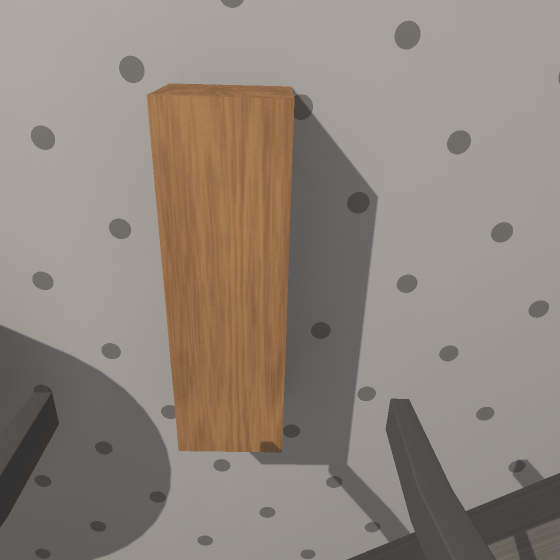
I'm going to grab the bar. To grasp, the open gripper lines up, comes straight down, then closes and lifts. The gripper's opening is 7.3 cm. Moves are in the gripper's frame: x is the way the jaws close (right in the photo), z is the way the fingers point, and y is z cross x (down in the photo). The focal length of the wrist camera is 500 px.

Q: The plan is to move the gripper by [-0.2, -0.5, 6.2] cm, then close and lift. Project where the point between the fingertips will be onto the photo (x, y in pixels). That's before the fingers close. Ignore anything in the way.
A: [233, 269]

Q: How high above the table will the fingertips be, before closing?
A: 1.5 cm

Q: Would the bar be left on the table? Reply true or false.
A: false

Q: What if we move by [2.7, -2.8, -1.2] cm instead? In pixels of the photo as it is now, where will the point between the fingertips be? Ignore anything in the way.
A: [366, 338]

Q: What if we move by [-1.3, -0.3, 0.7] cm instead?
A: [167, 380]
